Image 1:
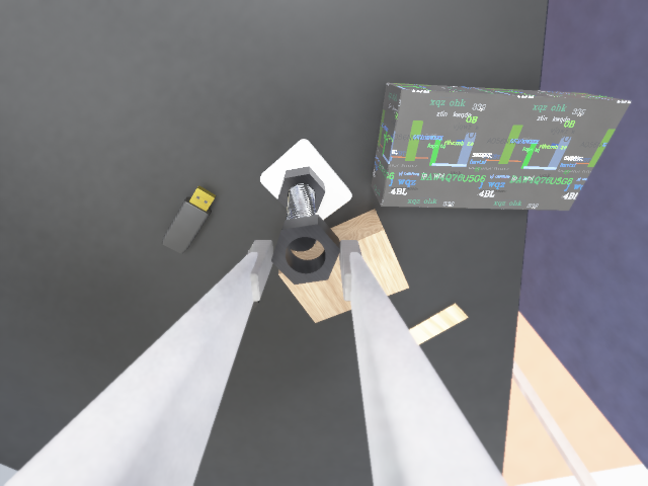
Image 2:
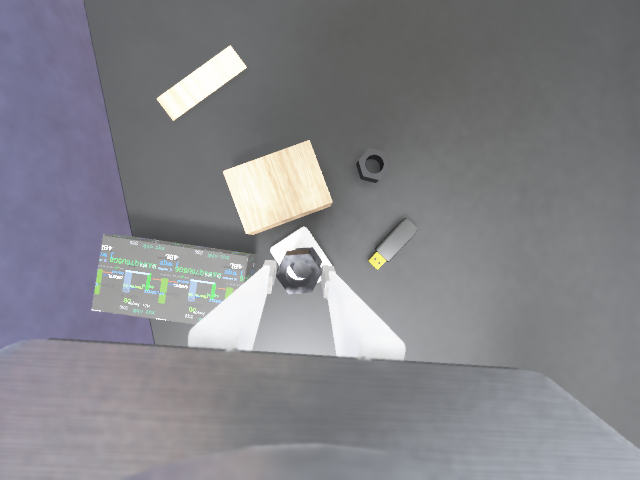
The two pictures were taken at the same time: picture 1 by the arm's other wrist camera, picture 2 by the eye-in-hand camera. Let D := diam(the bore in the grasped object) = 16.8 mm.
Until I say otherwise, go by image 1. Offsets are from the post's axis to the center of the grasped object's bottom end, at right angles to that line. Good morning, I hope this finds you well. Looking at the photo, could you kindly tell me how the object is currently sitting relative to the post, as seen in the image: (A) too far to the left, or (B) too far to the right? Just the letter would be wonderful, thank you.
B

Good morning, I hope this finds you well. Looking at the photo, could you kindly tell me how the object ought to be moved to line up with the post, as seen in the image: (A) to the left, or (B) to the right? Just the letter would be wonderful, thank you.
A

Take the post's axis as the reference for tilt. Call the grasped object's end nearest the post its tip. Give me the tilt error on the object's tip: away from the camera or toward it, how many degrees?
Away from the camera, 11°

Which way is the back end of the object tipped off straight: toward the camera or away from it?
The back end is tipped toward the camera.

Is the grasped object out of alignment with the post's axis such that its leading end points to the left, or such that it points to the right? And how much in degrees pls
right, 3°

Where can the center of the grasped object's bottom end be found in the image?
[307, 243]

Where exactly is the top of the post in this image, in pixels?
[300, 239]

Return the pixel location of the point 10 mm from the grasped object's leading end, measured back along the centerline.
[306, 252]

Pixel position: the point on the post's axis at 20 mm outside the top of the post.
[299, 265]

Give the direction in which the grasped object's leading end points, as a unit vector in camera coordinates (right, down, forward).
[0.00, -0.38, 0.93]

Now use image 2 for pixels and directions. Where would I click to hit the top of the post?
[303, 267]

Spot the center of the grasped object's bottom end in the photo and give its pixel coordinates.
[299, 268]

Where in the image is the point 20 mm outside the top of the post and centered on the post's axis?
[303, 270]

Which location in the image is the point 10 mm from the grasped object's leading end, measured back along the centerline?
[299, 272]

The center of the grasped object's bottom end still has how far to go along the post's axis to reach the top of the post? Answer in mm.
4 mm

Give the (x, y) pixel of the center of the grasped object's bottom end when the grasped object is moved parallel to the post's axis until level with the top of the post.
[299, 267]

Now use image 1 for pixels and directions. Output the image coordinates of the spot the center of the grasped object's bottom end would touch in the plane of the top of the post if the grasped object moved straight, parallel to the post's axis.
[307, 238]

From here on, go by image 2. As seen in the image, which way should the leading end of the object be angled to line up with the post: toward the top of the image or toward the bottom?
bottom

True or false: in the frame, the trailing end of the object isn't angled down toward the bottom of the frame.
False
